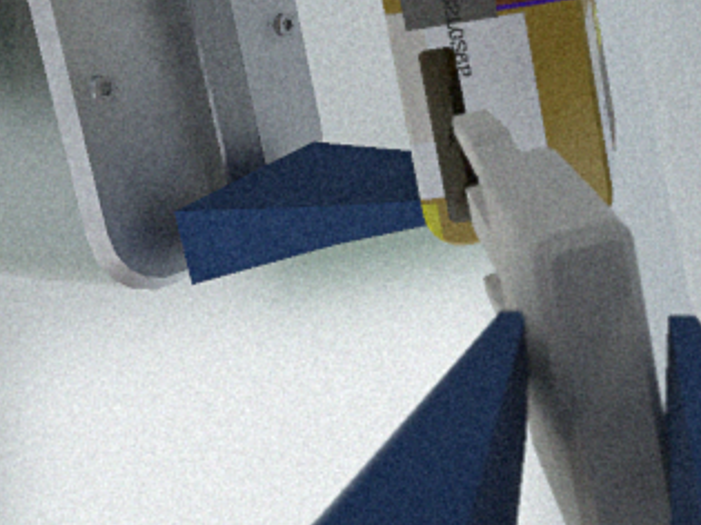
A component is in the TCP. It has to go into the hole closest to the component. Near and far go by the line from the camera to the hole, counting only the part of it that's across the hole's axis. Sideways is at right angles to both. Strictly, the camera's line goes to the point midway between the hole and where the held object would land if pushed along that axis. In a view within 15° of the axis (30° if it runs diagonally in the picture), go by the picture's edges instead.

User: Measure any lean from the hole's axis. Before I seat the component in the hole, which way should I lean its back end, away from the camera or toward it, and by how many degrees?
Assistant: Away from the camera, by 11 degrees.
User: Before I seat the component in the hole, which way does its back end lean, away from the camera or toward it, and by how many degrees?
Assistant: Toward the camera, by 11 degrees.
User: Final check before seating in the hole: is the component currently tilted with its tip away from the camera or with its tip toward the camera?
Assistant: It is tilted with its tip 11° away from the camera.
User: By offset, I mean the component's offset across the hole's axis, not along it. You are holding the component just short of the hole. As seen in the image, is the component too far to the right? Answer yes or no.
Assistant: Yes
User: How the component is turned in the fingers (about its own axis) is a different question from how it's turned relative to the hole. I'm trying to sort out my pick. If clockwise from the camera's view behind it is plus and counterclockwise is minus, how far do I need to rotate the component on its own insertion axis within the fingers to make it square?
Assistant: 11°
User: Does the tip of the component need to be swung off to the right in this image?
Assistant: Yes.
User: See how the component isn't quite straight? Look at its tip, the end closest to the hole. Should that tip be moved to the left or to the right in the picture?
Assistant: Right
